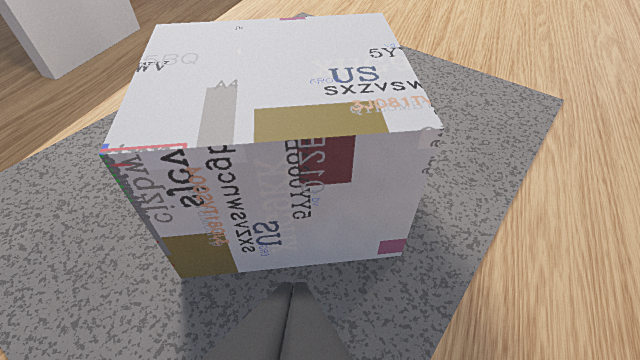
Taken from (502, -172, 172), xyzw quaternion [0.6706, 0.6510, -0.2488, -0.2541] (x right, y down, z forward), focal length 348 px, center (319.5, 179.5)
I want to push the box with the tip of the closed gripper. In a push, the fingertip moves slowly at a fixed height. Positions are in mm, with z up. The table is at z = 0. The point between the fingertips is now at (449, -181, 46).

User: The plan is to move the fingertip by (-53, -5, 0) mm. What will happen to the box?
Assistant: It slides along with almost no turn.

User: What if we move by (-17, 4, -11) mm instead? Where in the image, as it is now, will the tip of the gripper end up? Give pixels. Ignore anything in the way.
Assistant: (306, 270)

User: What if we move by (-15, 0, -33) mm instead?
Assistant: (298, 296)

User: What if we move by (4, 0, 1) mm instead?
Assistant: (293, 310)
